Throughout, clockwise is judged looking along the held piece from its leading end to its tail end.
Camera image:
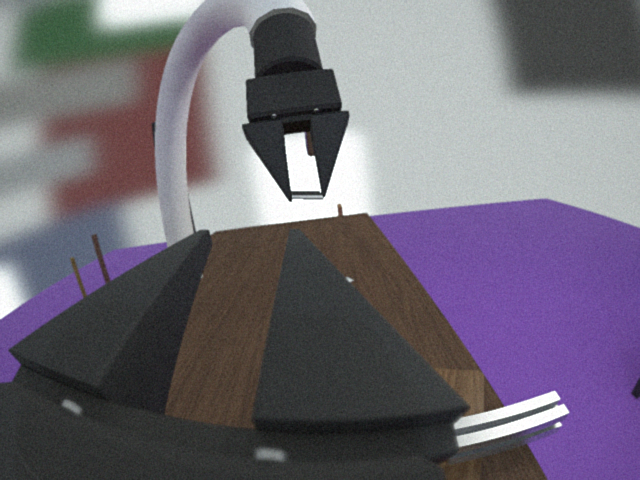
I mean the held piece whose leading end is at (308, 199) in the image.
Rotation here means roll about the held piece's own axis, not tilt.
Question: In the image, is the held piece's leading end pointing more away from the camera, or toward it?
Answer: Toward

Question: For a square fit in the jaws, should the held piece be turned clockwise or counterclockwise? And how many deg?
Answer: 9° counterclockwise
